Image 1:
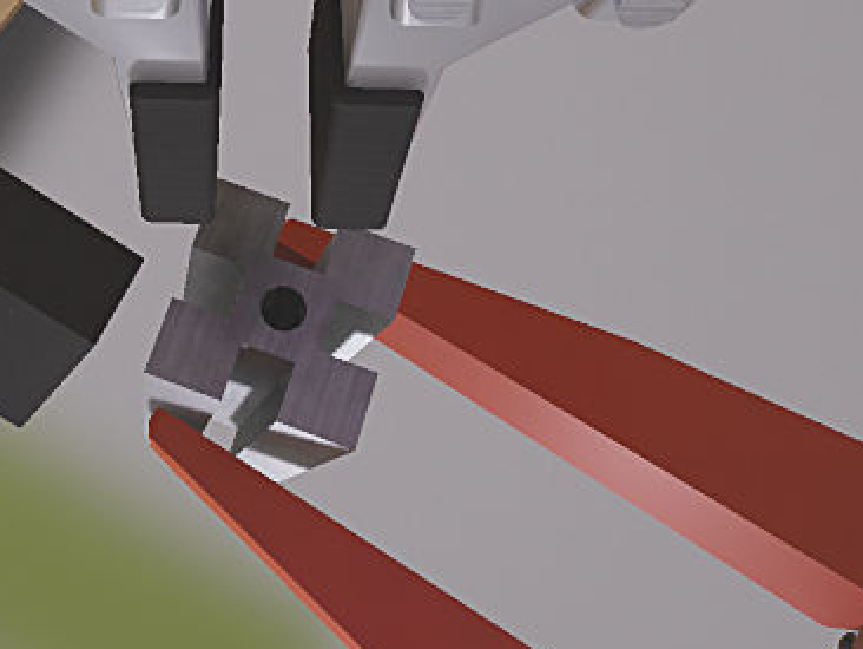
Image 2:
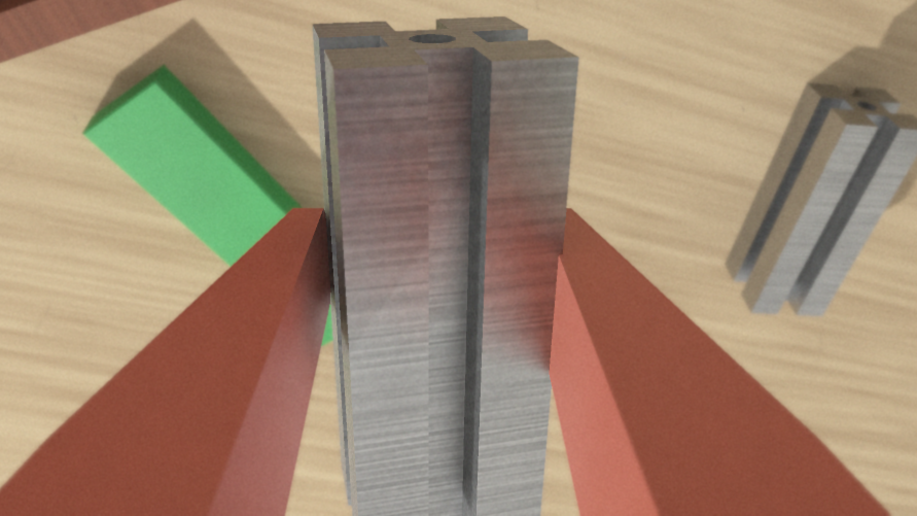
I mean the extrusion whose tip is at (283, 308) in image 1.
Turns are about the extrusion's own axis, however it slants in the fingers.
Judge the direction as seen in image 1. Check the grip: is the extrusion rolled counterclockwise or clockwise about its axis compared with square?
counterclockwise
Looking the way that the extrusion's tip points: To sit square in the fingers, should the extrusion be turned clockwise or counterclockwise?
counterclockwise
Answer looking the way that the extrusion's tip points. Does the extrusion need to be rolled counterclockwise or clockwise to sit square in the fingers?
counterclockwise
